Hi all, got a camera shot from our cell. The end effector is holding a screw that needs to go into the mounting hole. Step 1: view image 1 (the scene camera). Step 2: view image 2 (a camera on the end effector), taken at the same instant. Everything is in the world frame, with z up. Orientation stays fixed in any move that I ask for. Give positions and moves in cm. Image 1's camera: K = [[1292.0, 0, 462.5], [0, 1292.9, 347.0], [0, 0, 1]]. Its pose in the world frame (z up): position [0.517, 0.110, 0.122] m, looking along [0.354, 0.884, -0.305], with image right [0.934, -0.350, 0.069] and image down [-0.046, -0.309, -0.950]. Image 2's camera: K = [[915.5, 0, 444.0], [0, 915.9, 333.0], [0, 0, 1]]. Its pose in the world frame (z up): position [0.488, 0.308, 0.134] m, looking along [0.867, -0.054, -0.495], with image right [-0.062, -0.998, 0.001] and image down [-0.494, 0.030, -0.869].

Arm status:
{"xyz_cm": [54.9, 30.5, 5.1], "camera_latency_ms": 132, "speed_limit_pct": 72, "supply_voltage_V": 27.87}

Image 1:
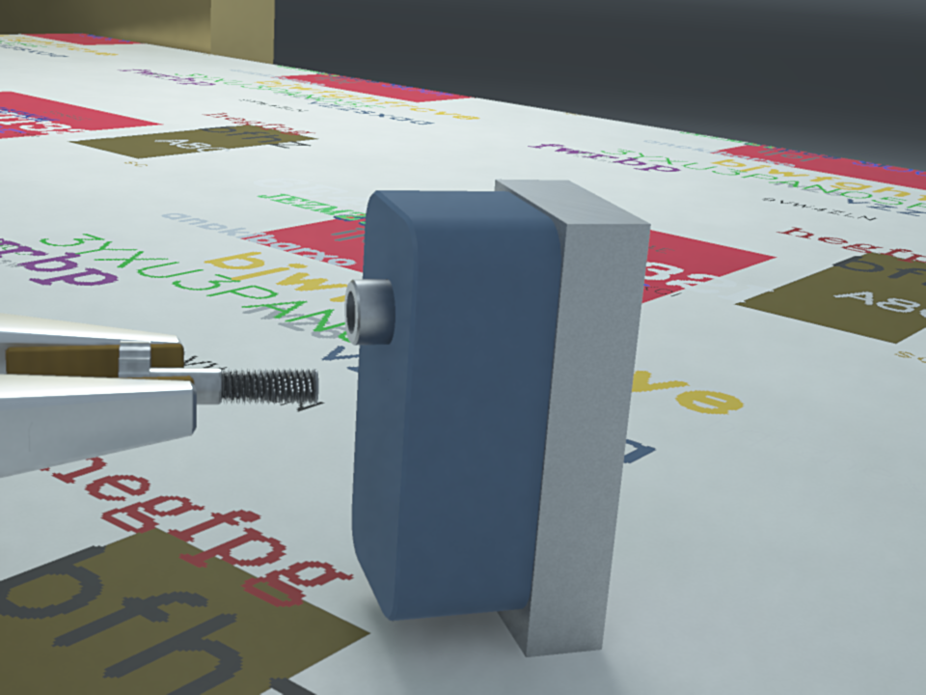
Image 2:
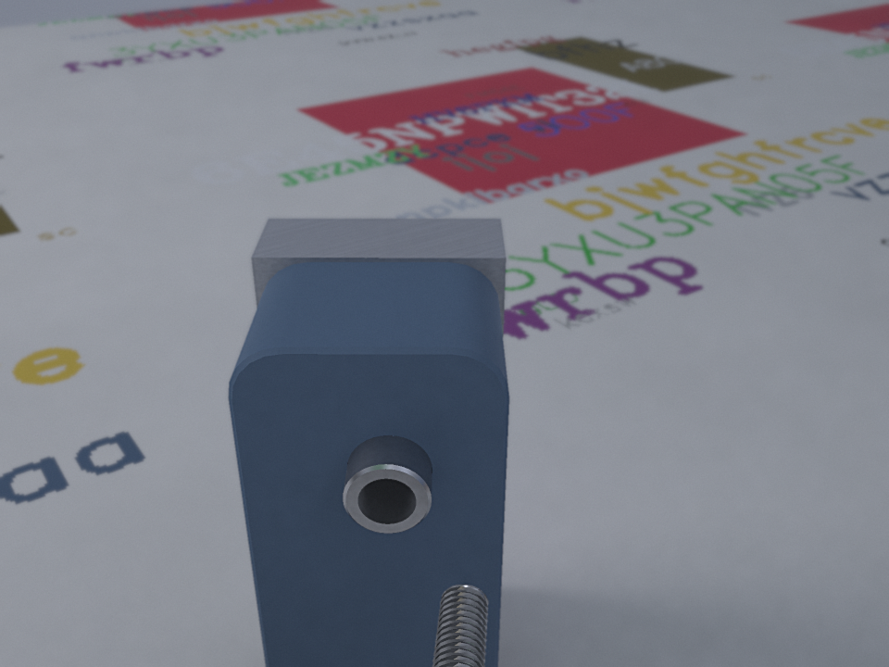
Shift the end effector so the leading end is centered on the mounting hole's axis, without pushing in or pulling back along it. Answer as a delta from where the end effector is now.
[0.1, 1.0, 0.9]

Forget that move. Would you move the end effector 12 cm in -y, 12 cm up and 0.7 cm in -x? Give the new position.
[54.2, 18.5, 17.1]
